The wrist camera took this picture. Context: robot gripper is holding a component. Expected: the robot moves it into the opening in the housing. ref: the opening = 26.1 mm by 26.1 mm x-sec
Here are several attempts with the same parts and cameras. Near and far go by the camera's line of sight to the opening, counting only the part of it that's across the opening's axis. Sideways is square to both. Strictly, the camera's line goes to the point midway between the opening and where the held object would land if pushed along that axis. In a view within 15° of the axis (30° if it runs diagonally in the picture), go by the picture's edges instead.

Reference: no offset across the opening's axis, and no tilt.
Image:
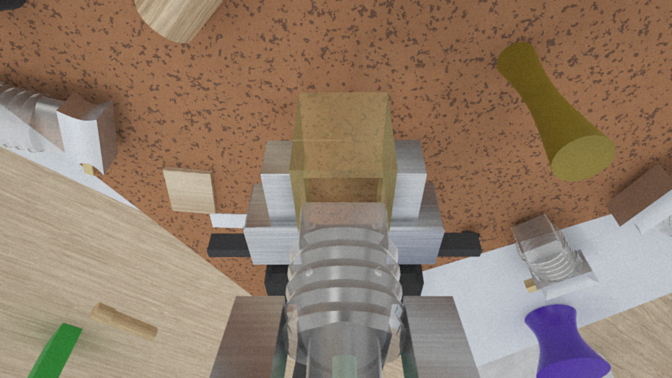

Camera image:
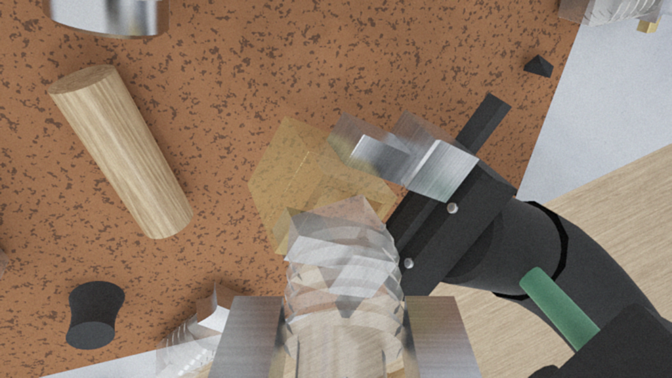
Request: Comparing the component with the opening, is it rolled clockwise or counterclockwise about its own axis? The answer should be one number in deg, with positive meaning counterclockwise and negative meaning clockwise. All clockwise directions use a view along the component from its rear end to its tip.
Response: -28.1
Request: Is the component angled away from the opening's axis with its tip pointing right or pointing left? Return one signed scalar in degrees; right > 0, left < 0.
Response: 24.8
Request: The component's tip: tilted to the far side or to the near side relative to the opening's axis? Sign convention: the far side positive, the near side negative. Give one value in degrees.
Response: -0.5
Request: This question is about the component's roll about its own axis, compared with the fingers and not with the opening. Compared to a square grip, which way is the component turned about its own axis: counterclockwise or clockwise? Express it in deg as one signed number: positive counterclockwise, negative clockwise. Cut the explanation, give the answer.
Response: 25.7
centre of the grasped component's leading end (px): (343, 225)
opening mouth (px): (337, 224)
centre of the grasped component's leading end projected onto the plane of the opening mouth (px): (335, 212)
